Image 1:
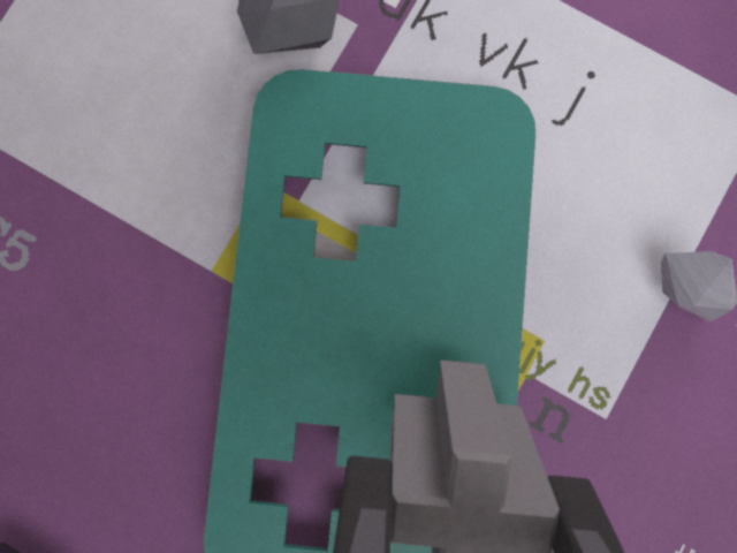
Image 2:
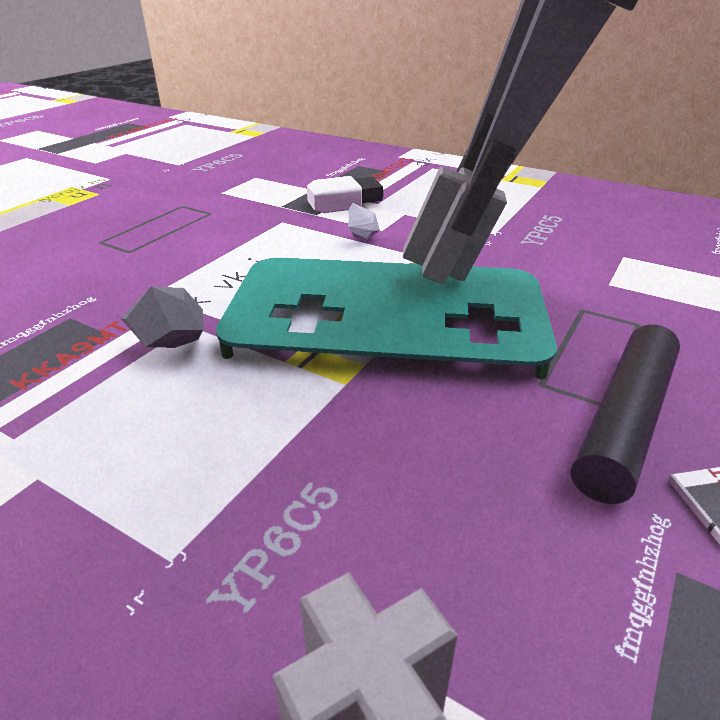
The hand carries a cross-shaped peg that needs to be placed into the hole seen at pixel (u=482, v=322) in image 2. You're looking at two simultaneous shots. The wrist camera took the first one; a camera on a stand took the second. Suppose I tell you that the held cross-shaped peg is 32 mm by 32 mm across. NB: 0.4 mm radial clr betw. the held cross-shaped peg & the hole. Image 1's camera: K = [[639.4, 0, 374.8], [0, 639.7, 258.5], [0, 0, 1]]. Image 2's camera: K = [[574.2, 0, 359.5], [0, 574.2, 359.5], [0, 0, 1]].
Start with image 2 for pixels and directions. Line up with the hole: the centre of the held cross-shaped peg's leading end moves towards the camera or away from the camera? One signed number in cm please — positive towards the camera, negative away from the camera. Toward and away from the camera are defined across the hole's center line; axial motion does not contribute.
3.40
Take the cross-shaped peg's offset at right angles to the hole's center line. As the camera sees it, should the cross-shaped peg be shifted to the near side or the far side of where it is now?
the near side
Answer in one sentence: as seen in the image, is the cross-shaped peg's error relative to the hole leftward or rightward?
Its error is leftward.
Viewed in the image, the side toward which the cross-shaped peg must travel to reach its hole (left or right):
Right
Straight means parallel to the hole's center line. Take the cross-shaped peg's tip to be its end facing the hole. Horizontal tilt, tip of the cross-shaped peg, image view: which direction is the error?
Left
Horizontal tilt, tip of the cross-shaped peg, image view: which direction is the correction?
Right
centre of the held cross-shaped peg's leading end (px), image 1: (454, 417)
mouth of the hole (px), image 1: (311, 486)
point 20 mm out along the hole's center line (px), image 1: (303, 508)
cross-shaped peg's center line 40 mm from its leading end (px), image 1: (470, 517)
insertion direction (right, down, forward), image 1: [0.01, 0.10, 1.00]
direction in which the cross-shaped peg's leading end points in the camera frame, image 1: [0.04, -0.25, 0.97]
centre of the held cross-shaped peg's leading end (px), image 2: (432, 265)
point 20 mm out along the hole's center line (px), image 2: (488, 281)
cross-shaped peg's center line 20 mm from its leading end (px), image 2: (450, 229)
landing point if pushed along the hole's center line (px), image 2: (431, 280)
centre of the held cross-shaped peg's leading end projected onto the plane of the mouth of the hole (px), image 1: (451, 413)
